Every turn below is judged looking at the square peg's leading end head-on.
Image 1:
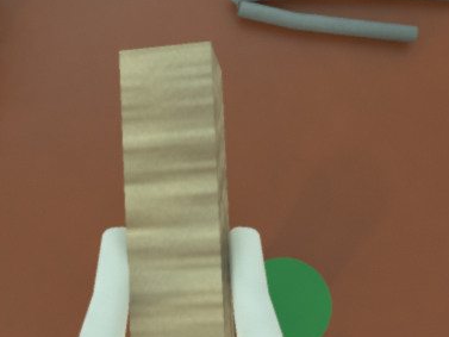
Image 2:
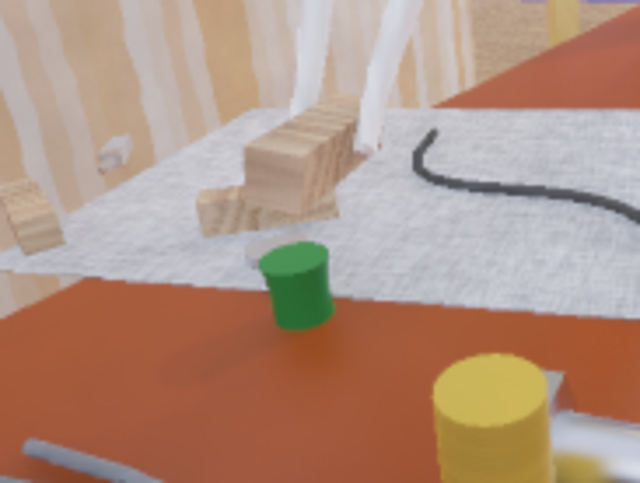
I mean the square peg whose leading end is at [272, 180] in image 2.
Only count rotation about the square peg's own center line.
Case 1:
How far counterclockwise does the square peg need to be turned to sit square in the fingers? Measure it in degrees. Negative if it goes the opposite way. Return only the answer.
10
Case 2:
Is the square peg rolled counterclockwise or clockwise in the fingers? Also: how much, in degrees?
10° clockwise
